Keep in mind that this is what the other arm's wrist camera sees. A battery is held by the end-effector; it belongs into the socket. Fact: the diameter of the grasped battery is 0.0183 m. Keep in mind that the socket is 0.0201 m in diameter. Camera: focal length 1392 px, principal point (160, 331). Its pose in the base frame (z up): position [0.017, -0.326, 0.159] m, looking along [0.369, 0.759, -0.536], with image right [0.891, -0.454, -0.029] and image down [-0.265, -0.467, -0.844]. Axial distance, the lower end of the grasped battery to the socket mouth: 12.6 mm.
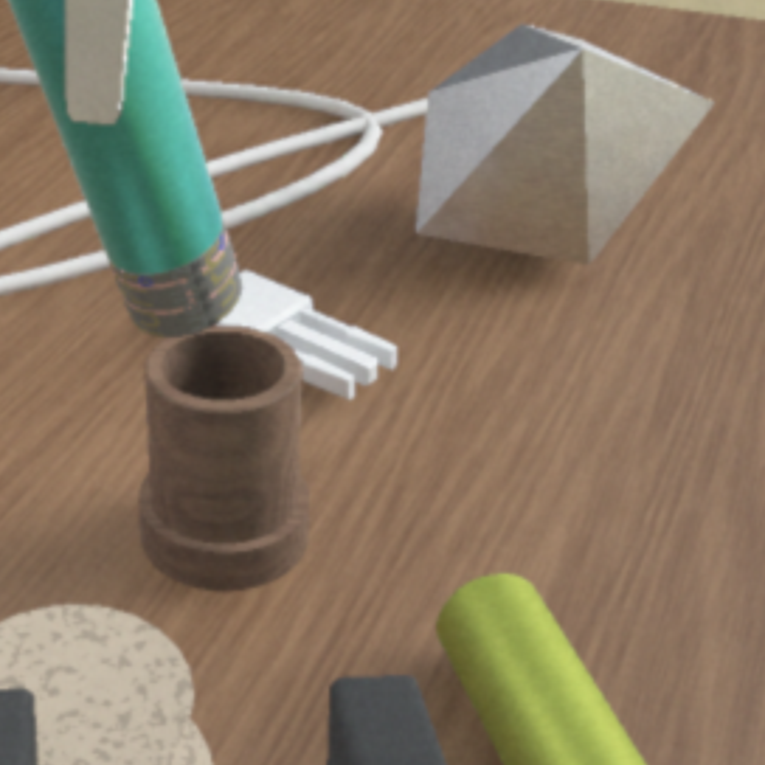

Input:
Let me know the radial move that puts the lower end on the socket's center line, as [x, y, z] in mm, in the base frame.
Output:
[5.2, -2.5, 0.0]
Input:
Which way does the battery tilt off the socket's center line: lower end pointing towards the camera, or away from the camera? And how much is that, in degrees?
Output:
Away, 9 degrees
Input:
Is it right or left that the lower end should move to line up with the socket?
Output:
Right
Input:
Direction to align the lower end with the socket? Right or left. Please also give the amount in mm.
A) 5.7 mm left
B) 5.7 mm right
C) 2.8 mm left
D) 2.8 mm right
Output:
B
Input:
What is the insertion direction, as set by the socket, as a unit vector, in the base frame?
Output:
[0.00, 0.00, -1.00]
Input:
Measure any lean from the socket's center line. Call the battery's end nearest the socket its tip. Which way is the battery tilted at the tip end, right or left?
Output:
Right
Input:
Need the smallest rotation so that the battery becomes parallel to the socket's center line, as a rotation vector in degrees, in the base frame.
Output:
[-2, 16, 0]
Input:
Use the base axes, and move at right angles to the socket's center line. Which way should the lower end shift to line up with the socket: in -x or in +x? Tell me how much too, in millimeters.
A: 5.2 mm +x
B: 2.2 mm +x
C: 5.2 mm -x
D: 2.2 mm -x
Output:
A
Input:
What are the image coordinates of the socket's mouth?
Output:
(223, 364)
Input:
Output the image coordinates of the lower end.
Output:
(185, 298)
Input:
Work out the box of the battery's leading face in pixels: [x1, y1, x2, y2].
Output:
[129, 260, 243, 339]
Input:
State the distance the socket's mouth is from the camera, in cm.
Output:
22.3 cm
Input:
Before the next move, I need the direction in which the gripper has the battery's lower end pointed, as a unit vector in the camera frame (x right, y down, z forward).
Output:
[0.27, 0.72, 0.64]
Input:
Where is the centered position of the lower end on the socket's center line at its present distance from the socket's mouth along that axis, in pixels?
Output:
(222, 297)
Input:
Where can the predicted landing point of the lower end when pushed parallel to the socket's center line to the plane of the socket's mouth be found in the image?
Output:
(187, 366)
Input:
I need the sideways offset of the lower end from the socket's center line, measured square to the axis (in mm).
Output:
5.7 mm
